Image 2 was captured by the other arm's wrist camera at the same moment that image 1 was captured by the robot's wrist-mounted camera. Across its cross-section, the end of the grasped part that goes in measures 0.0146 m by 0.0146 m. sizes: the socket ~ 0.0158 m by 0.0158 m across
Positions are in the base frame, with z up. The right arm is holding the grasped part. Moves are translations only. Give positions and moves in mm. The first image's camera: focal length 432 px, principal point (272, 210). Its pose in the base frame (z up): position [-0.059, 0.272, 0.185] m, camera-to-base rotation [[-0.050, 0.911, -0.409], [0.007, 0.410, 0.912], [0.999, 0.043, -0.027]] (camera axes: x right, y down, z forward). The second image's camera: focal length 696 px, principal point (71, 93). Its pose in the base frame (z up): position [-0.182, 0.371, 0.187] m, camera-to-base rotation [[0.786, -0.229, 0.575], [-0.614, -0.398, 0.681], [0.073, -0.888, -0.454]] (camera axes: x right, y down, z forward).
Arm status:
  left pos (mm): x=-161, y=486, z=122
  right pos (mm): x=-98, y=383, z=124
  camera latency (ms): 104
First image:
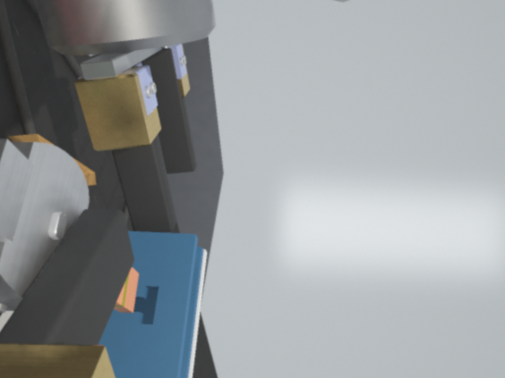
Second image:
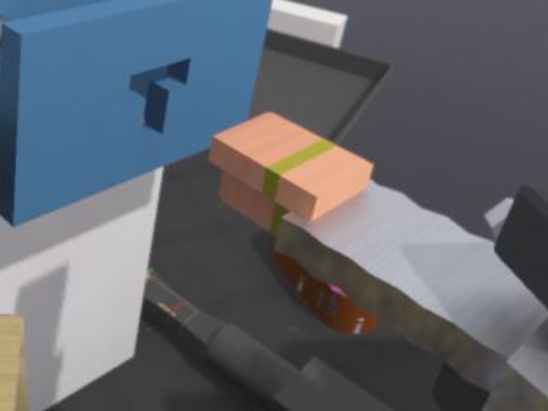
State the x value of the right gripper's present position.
-98

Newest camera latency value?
104 ms

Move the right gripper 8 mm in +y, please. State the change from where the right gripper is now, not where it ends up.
x=0, y=8, z=0

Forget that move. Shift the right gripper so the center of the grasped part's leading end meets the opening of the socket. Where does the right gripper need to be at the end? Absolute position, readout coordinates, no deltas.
x=-98, y=403, z=126
